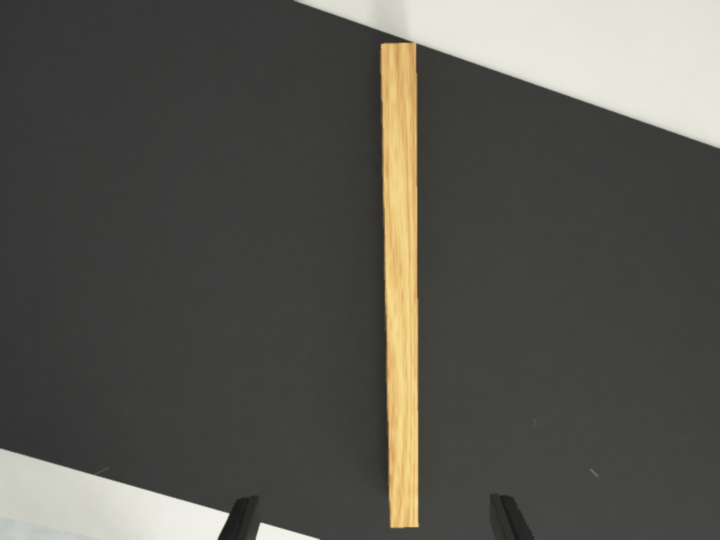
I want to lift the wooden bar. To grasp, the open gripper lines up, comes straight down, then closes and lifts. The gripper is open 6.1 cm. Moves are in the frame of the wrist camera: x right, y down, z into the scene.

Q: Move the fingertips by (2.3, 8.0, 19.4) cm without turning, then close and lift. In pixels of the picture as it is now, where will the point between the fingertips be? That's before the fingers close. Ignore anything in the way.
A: (402, 498)

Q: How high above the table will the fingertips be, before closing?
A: 1.1 cm

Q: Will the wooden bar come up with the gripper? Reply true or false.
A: true

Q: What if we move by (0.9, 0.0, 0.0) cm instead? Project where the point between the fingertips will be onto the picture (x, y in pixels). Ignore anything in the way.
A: (408, 507)

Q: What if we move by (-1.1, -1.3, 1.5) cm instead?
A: (334, 440)

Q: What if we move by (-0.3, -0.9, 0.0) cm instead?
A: (364, 473)

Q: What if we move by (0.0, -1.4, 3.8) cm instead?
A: (371, 415)
